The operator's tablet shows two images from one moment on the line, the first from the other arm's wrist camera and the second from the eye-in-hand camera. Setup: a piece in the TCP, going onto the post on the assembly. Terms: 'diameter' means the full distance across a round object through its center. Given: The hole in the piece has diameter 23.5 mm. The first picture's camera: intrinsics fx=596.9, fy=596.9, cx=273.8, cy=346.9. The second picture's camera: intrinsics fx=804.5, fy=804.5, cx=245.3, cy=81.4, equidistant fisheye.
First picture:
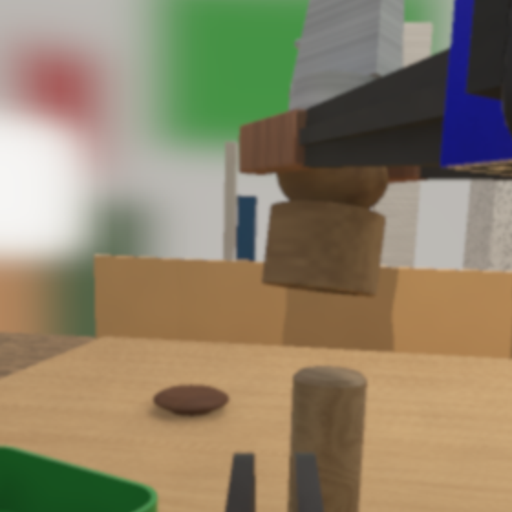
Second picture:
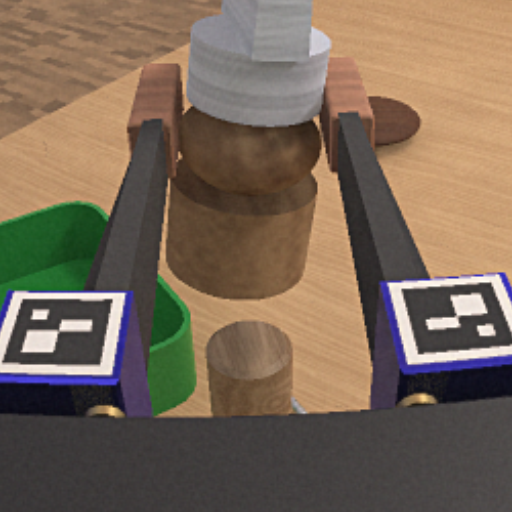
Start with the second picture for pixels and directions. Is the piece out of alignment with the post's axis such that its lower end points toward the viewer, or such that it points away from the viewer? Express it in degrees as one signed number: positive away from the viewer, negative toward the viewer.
-4

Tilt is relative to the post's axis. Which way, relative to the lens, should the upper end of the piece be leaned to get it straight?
Toward the lens

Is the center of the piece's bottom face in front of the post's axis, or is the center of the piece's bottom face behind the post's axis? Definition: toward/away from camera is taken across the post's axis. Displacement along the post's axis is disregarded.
behind

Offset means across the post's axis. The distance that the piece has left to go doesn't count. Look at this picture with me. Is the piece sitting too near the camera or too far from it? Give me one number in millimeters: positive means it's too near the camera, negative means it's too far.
-5 mm

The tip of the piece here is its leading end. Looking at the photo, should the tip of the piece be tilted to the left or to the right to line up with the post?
To the right.
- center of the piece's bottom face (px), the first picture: (318, 289)
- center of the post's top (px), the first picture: (330, 372)
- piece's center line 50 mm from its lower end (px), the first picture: (340, 113)
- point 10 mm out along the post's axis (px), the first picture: (331, 339)
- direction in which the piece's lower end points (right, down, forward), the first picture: [-0.12, 0.99, 0.06]
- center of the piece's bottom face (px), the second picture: (235, 259)
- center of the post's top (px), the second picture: (248, 344)
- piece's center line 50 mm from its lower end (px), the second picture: (258, 60)
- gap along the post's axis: 24 mm
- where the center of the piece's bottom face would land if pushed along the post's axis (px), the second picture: (239, 332)
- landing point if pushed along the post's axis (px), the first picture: (314, 370)

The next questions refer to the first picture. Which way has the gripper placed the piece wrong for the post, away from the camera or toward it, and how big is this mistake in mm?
Away from the camera, 2 mm.

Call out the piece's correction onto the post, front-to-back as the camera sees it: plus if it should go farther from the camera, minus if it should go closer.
-2 mm

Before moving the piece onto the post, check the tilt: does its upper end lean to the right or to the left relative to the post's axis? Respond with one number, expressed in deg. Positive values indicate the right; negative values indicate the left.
4

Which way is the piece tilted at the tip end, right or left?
Left
